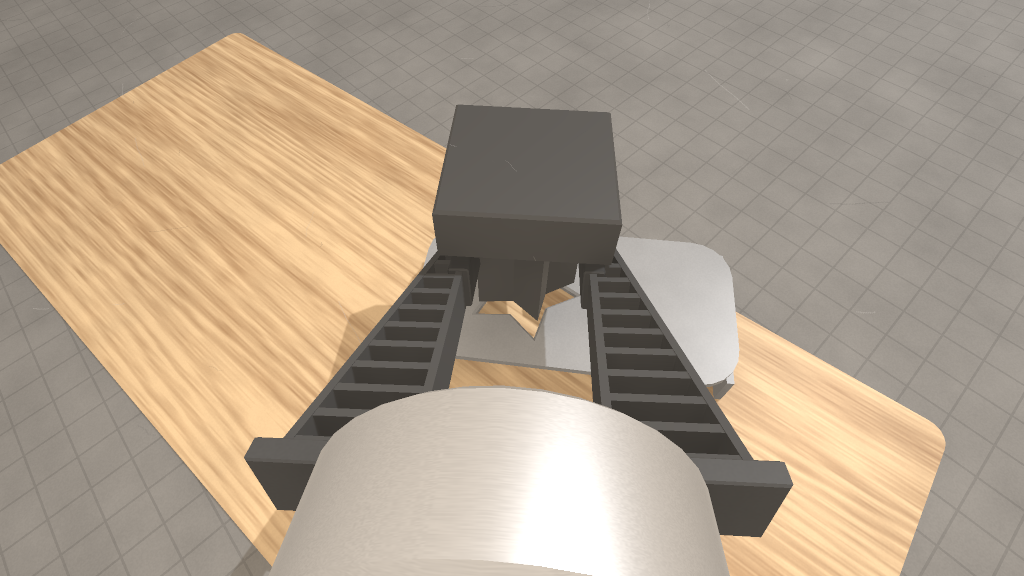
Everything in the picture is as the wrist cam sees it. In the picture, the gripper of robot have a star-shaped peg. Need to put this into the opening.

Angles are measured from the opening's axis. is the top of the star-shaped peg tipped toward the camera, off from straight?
no
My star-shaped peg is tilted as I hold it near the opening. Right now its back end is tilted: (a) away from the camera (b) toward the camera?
a
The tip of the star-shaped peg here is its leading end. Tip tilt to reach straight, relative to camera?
5° away from the camera.
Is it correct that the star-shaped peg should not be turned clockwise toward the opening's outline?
No
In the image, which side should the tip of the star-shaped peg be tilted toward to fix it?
Right
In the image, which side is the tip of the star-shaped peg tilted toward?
Left
